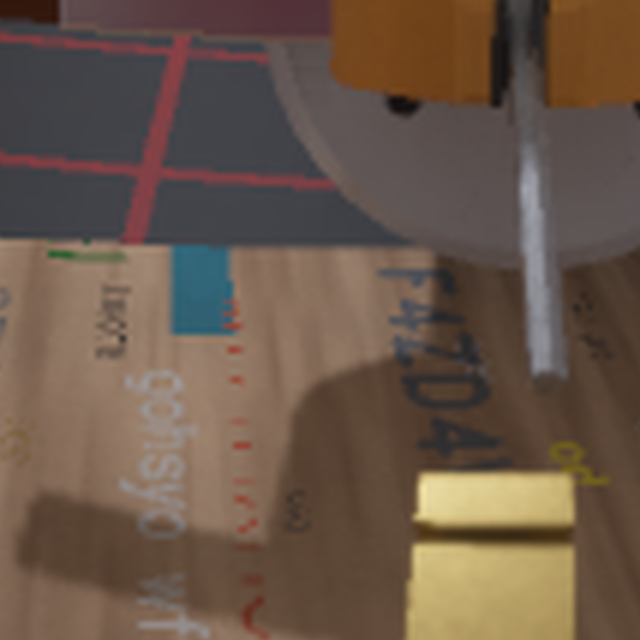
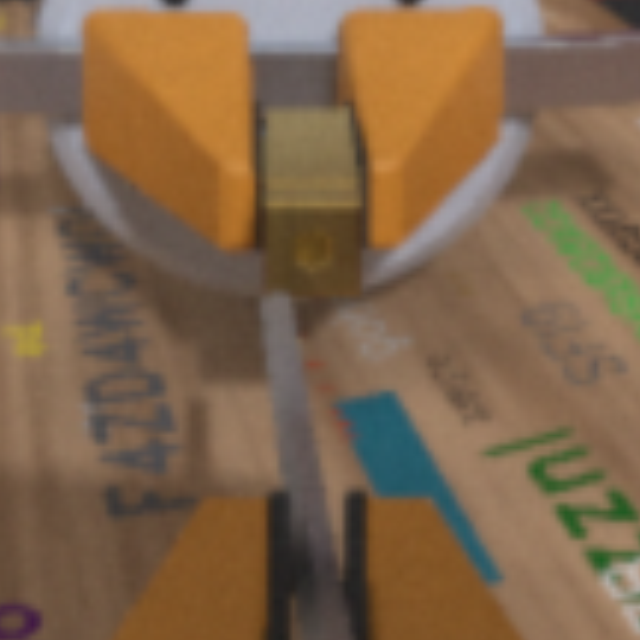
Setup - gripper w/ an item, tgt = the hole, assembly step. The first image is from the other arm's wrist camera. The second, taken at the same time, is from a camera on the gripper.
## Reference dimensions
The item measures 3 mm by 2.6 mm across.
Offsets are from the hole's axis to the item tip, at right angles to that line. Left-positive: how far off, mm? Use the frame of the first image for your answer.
-3.4 mm
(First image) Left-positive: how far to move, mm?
3.4 mm
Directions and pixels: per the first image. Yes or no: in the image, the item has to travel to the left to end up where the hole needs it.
Yes
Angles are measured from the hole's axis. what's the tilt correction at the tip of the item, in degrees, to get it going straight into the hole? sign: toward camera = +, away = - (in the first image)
+4°
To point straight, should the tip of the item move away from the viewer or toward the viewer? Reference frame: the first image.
toward
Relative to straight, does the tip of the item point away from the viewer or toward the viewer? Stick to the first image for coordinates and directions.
away
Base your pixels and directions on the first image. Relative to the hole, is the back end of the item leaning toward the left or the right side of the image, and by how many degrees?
Toward the left side, 3 degrees
